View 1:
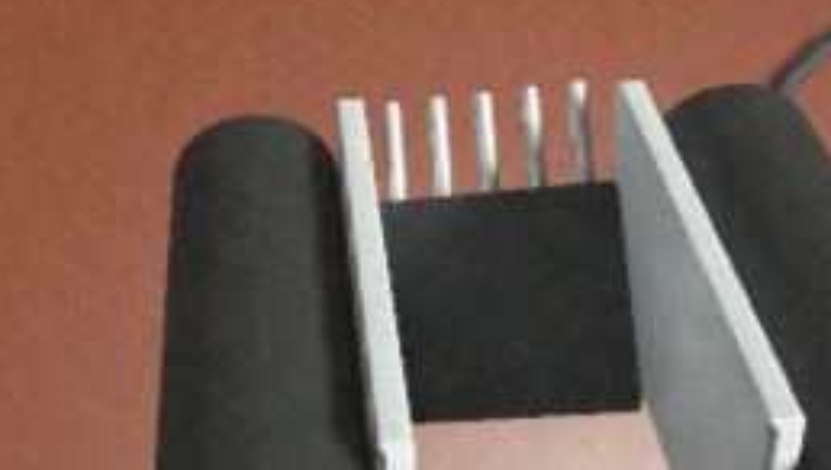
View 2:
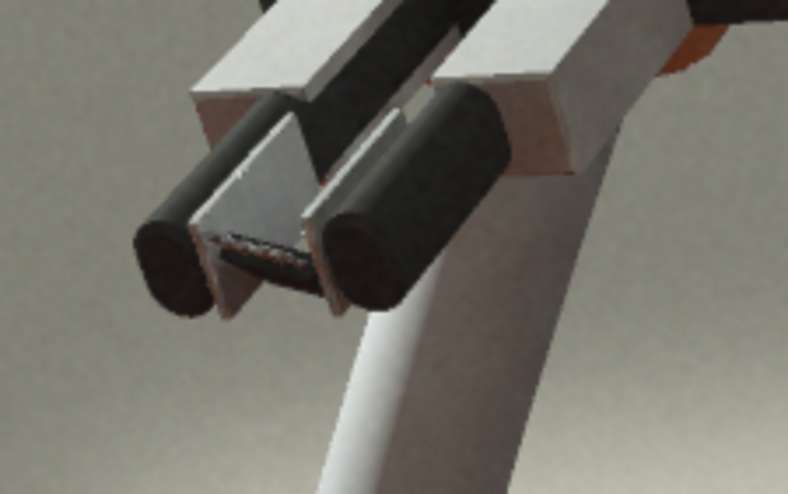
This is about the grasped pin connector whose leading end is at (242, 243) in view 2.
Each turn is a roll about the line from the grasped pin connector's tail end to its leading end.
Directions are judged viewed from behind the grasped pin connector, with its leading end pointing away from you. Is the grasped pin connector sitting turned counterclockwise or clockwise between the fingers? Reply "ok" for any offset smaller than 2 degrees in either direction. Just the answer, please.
Counterclockwise
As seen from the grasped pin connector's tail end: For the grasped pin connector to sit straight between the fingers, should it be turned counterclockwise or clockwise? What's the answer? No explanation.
Clockwise
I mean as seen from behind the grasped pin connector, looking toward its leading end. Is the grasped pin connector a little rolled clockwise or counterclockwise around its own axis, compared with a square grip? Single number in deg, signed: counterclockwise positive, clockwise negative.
14
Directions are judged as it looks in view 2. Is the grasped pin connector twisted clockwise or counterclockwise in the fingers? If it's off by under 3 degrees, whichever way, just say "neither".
Clockwise
